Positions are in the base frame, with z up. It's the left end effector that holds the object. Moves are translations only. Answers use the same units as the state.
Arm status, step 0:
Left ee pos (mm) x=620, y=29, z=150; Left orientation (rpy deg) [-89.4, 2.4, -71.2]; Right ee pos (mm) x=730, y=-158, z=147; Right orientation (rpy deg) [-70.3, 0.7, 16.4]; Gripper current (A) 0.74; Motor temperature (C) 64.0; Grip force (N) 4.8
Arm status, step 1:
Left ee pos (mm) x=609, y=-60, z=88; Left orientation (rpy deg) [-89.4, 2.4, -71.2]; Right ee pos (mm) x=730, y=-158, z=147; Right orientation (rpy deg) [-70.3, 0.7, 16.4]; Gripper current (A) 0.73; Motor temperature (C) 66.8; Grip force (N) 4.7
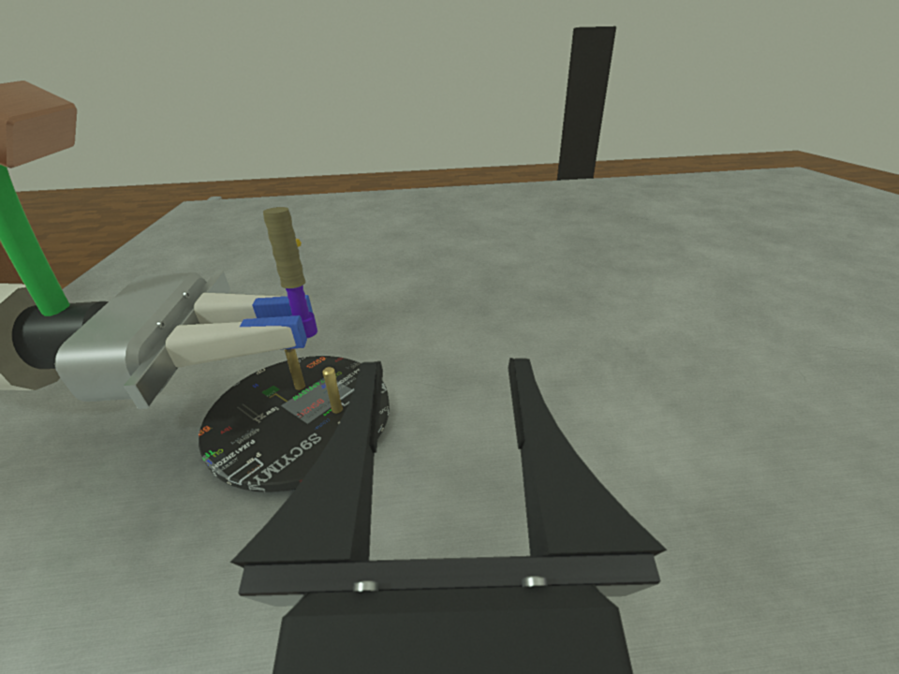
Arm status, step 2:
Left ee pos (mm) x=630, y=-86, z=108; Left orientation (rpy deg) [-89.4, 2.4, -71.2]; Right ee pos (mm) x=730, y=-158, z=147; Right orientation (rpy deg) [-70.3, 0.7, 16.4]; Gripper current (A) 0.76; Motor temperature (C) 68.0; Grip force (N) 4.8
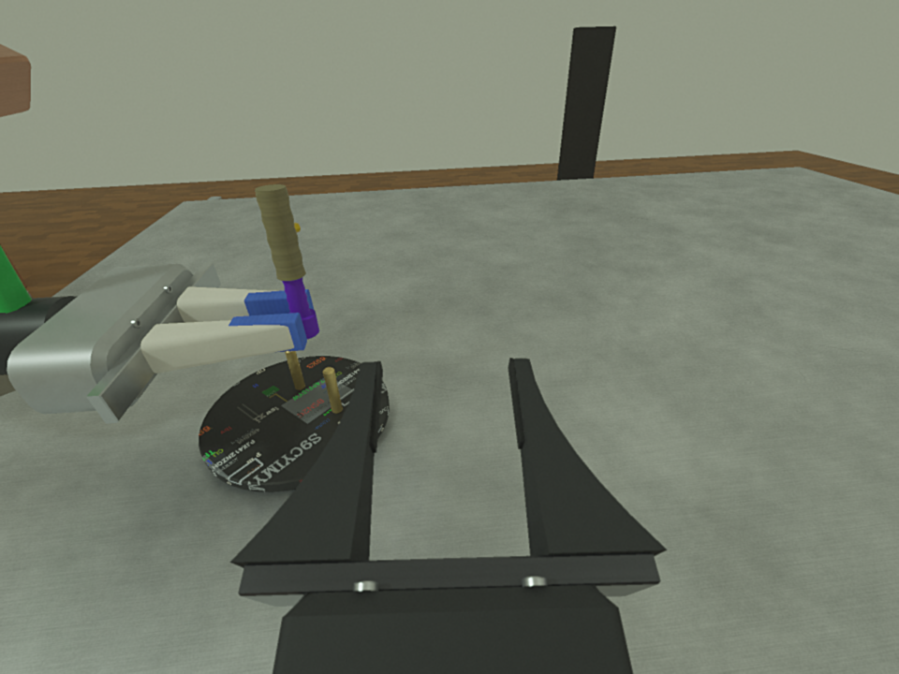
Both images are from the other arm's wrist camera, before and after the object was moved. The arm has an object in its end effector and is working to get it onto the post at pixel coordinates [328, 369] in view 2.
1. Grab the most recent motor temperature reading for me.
68.0 C

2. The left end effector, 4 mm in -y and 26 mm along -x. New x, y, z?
x=604, y=-90, z=108

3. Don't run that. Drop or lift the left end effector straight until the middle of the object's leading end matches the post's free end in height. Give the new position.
x=630, y=-86, z=80
